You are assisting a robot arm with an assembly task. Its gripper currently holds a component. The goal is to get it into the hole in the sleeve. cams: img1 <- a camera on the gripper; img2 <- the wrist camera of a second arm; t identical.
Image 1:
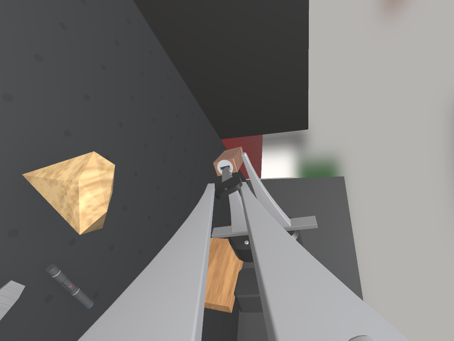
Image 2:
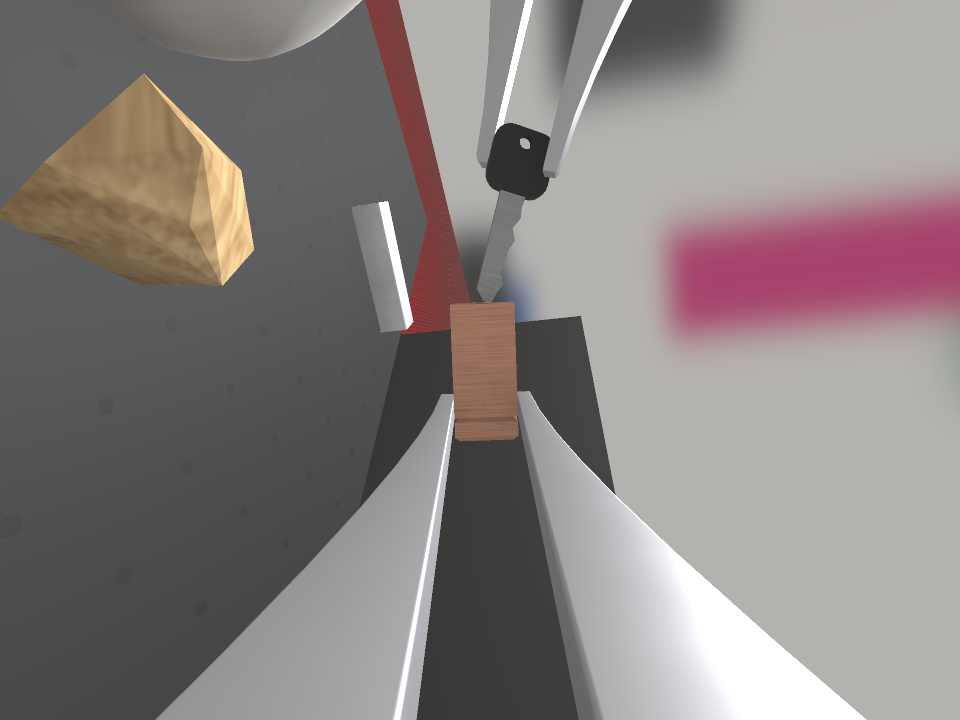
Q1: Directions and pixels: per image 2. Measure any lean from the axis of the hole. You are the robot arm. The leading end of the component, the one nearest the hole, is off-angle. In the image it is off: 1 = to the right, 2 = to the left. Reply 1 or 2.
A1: 2

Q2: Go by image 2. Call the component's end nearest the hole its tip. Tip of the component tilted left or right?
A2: Left

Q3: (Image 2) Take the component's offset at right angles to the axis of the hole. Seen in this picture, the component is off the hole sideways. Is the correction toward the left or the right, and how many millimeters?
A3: Toward the left, 1.6 mm

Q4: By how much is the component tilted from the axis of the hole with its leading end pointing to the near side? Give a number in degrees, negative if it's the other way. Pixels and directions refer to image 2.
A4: -0.5

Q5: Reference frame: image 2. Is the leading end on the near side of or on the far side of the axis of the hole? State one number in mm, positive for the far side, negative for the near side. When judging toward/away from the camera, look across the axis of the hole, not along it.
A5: -0.4

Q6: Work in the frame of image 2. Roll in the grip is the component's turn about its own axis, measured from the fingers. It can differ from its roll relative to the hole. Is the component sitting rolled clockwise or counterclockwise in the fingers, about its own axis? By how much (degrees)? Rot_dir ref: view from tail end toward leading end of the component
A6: counterclockwise, 26.2°
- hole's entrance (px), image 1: (225, 167)
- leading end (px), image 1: (226, 167)
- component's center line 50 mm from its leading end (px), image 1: (228, 191)
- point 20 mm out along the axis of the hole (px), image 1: (218, 176)
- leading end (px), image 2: (487, 301)
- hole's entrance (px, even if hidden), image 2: (482, 304)
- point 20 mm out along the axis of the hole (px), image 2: (479, 237)
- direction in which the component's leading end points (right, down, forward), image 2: [-0.23, 0.97, 0.08]
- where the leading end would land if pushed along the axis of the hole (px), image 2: (487, 303)
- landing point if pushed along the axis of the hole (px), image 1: (226, 167)

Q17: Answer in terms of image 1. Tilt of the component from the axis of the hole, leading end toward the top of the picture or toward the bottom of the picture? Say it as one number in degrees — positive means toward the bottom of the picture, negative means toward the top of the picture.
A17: 4.2

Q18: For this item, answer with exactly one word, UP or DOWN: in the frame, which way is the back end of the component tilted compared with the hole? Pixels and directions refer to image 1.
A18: UP
